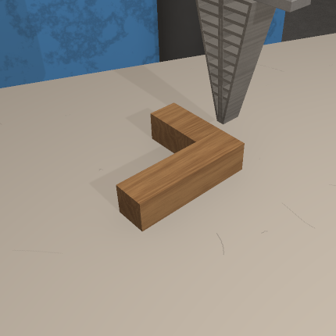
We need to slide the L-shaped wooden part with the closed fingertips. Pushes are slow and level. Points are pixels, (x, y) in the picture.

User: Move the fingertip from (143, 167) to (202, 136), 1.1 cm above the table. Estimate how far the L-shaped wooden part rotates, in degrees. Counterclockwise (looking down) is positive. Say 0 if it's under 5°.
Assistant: -10
